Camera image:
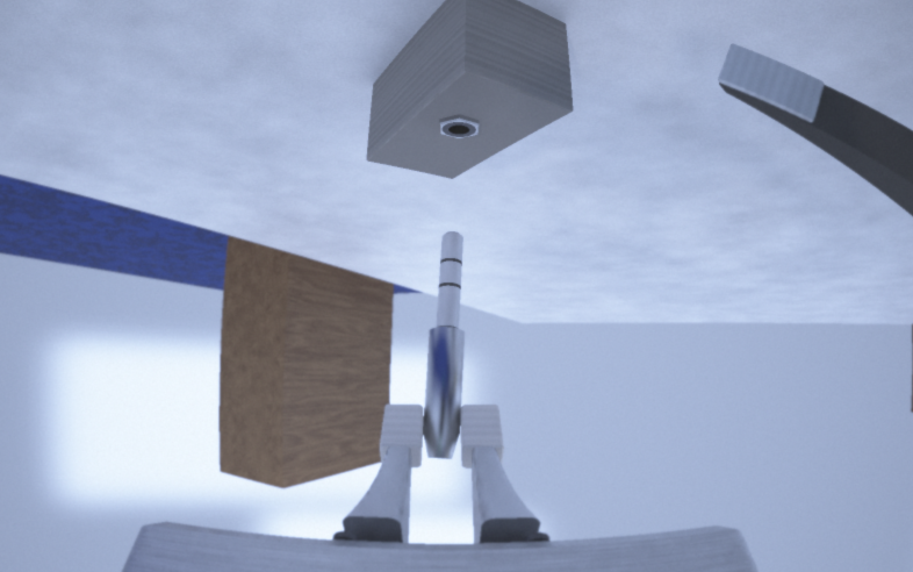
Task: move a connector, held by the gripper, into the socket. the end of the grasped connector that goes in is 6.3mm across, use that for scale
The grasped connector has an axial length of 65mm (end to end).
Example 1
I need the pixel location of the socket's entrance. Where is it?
[459, 129]
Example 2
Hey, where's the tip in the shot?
[452, 234]
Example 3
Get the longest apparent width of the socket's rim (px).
21
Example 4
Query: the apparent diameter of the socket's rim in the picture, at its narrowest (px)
9
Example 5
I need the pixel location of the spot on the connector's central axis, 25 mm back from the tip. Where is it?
[448, 314]
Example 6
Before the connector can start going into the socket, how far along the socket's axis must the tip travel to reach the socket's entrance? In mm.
33.4 mm
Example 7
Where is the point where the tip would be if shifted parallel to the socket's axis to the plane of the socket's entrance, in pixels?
[455, 133]
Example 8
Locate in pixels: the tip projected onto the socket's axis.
[456, 232]
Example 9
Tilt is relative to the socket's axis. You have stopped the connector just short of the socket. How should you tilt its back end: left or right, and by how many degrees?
Right, 2°
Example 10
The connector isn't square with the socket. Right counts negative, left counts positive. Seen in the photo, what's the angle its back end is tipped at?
2°
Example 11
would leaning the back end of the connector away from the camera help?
yes
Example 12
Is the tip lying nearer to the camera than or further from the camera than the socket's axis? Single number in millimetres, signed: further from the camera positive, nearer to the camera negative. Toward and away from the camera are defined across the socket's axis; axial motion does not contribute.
3.1
